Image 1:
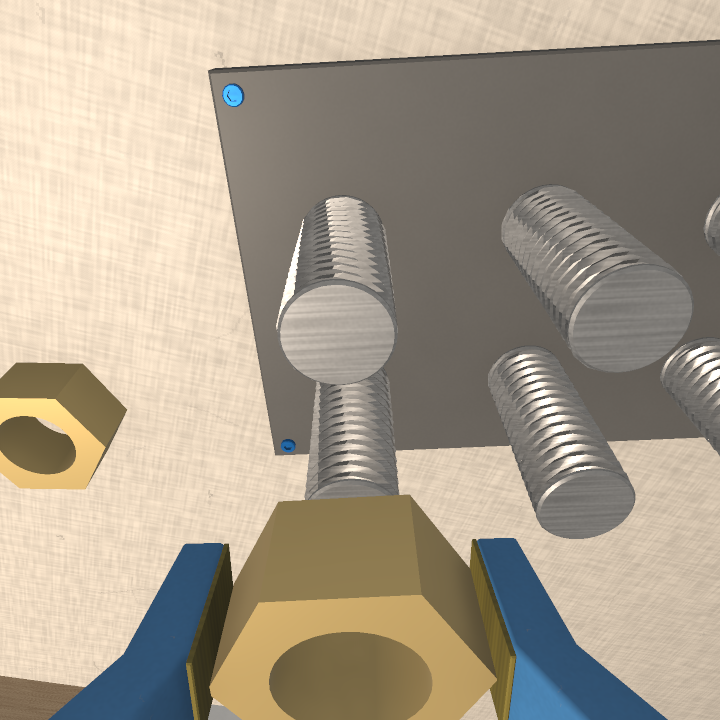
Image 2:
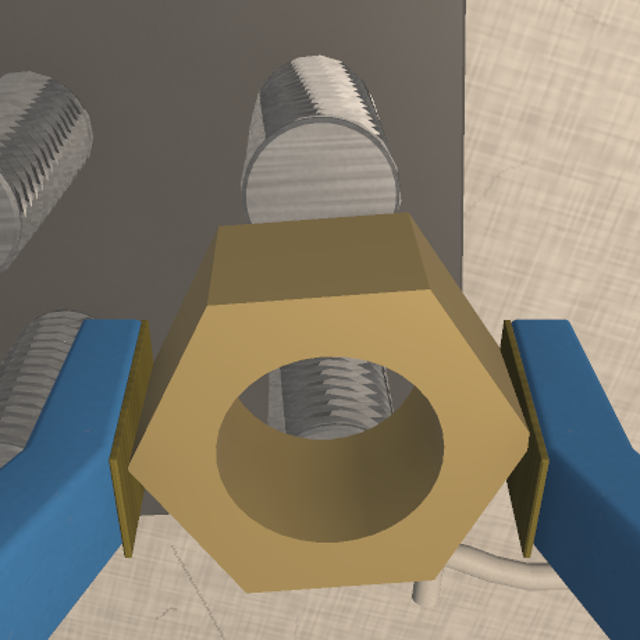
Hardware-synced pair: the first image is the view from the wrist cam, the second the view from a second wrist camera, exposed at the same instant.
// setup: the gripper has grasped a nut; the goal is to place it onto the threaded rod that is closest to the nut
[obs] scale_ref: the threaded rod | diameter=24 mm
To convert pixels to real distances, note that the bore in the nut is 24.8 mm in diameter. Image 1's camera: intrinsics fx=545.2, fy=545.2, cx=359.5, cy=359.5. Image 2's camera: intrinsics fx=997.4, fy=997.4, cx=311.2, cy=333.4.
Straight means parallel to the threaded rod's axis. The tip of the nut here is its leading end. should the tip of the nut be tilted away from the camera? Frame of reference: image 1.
no
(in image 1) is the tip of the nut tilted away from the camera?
yes
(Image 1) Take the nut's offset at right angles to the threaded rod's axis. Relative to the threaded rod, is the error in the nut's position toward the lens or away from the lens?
Toward the lens
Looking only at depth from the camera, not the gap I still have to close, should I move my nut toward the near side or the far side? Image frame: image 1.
Toward the far side.
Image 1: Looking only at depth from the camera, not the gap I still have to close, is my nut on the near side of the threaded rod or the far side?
It's on the near side.
